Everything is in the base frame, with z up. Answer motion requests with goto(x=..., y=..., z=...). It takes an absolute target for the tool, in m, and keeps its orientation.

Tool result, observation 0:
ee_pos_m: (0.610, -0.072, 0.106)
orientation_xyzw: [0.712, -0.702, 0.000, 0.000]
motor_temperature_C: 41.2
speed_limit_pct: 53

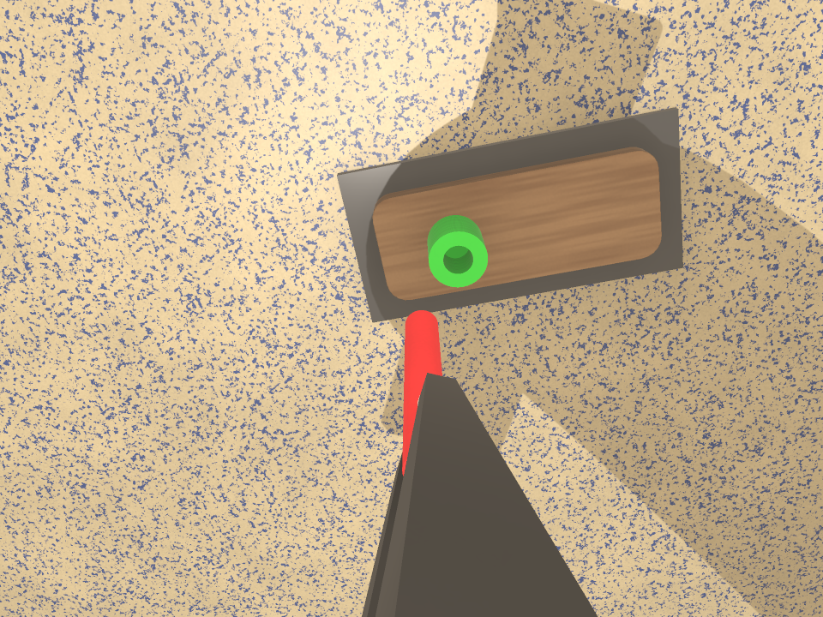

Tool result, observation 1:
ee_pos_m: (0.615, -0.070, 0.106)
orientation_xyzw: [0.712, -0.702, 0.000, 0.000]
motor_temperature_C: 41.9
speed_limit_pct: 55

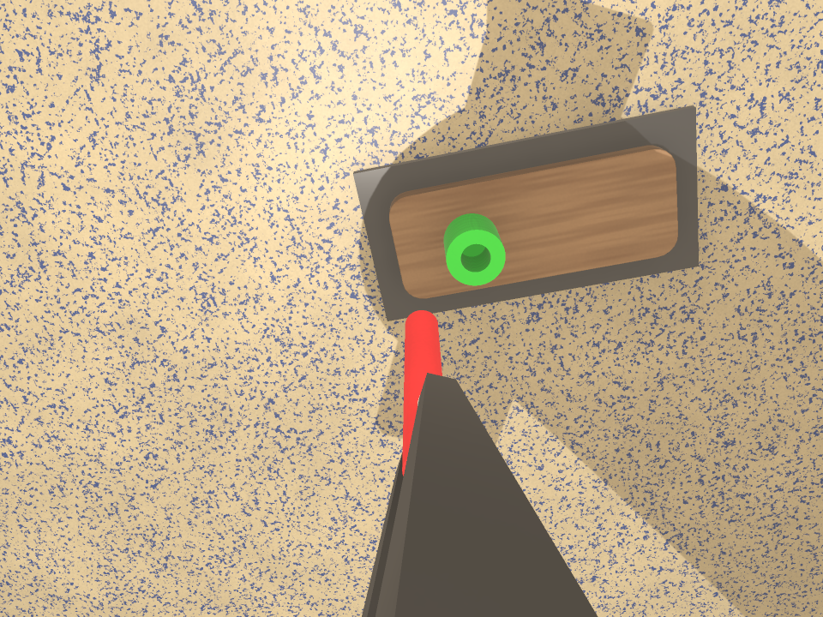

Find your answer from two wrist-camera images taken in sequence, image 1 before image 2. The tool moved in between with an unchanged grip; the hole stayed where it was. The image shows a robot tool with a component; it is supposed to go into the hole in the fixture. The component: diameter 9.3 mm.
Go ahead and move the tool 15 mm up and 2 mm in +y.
goto(x=0.615, y=-0.068, z=0.121)
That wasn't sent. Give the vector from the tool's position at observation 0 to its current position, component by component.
(0.005, 0.002, 0.000)
